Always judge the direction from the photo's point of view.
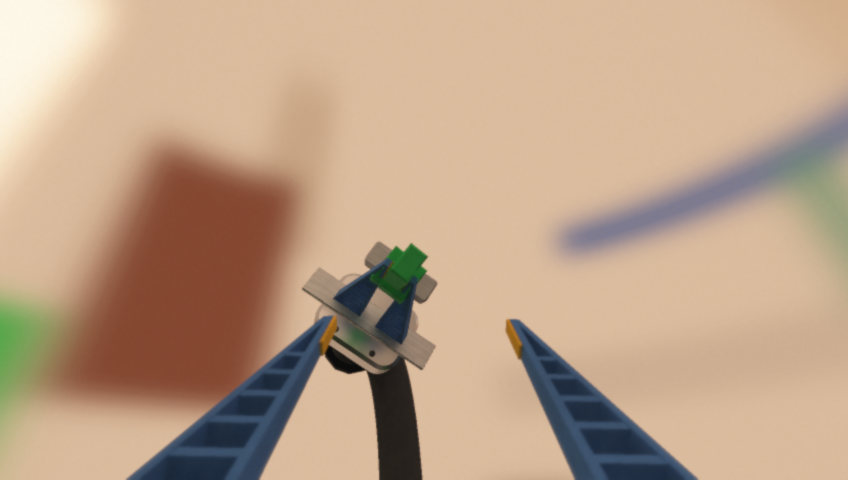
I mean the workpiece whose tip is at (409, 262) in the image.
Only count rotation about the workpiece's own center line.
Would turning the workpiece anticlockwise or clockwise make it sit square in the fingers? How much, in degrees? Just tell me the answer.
5 deg anticlockwise
